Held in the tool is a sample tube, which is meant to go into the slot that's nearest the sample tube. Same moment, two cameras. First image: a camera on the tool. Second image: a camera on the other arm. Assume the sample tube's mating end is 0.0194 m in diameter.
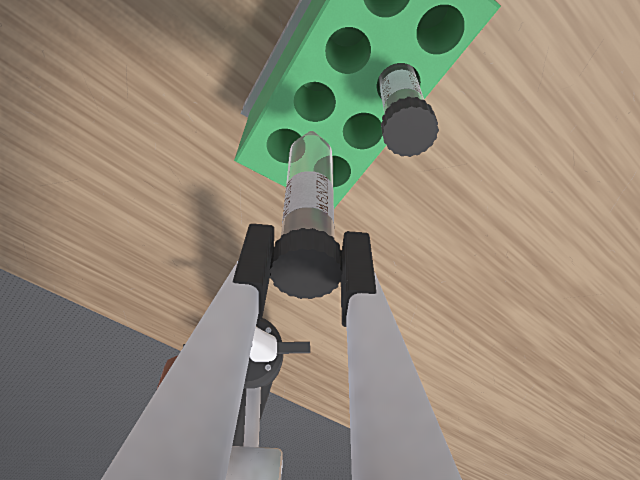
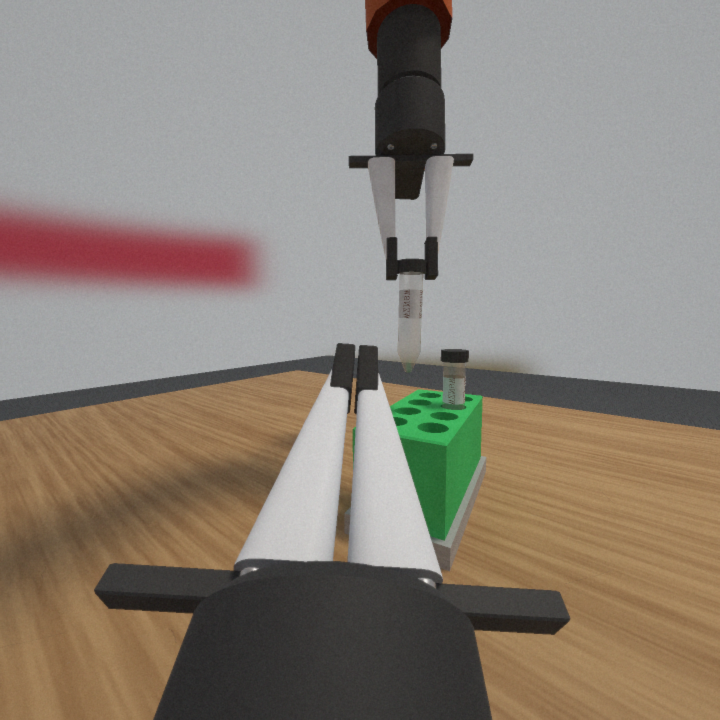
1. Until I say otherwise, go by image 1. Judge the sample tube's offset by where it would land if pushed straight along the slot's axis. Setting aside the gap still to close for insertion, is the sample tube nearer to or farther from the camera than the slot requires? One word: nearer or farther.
farther

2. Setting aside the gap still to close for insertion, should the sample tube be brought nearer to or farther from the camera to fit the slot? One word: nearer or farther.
nearer

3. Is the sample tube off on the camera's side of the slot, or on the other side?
the other side
